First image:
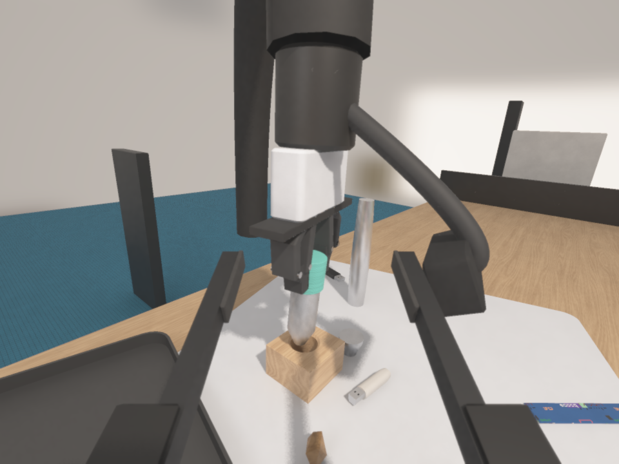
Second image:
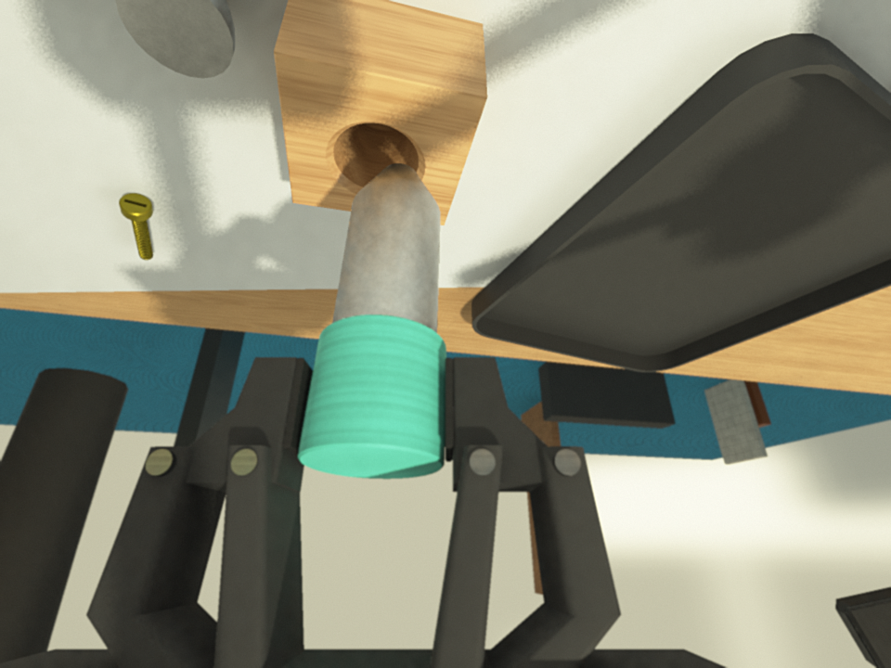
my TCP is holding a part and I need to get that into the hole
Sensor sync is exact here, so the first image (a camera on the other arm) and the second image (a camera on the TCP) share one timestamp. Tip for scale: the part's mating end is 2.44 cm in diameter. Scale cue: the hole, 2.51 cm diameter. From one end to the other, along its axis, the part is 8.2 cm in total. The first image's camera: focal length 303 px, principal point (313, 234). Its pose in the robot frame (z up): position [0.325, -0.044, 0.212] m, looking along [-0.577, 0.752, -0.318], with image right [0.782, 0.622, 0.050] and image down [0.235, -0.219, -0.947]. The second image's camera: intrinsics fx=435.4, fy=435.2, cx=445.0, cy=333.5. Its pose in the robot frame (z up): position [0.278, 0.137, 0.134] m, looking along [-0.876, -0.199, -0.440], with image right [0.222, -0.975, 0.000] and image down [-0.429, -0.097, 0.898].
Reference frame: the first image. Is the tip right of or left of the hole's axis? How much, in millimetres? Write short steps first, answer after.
Tip at (299, 341), hole at (304, 341)
Gap along the axis ≈ 4.5 mm
Pushed straight in, it lands at (299, 345)
Its miss has a component of 4.4 px left
Scale that way ≈ 1.12 px/mm
Offset = 4.4 / 1.12 = 3.9 mm
Final answer: 3.9 mm left
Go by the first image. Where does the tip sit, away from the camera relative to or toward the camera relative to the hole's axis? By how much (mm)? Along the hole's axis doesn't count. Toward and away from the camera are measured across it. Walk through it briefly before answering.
The first image: tip at (299, 341), hole at (304, 341)
The second image: tip at (399, 178), hole at (376, 164)
Let g be the gap along the axis, d the offset away from the first image's camera, and s the offset to the right in the first image
s ≈ -4.0 mm
In the first image it looks -0.2 mm out along the axis: 0.79 g + 0.62 d + 0.01 s = -0.2
In the second image it looks 7.2 mm across the axis (right is positive): -0.78 d - 0.62 s = 7.2
Solving: g = 4.5 mm, d = -6.1 mm
Final answer: 6.1 mm toward
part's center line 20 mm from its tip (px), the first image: (301, 322)
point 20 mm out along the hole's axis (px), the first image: (305, 322)
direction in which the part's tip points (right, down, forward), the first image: [-0.11, 0.94, 0.33]
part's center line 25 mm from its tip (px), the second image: (393, 244)
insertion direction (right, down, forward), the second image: [0.00, -0.90, 0.44]
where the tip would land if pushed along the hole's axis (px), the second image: (400, 167)
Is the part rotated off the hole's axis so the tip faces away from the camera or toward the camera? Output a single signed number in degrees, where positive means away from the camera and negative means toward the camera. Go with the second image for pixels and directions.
3
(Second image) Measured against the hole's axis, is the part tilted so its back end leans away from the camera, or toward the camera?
toward
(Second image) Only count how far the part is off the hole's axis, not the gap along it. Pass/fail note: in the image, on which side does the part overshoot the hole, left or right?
Right
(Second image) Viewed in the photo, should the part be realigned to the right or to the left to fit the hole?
Left
